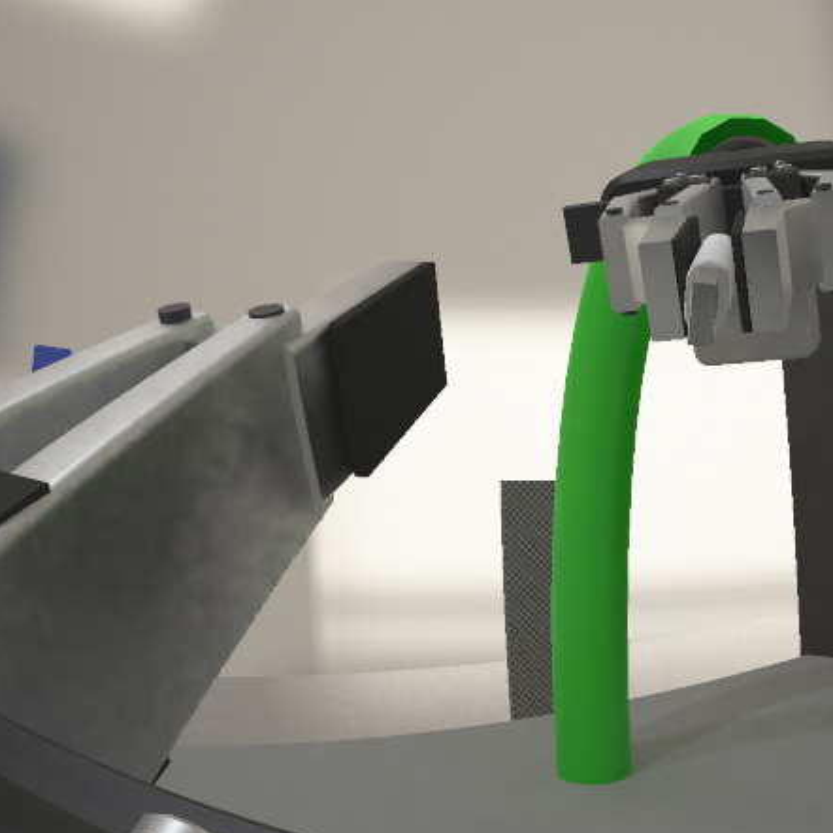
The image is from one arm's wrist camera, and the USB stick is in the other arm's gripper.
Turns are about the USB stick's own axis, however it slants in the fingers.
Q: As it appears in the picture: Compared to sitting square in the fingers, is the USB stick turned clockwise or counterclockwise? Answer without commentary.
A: clockwise
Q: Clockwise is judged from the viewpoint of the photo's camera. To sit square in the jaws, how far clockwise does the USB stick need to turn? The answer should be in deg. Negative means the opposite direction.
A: -12
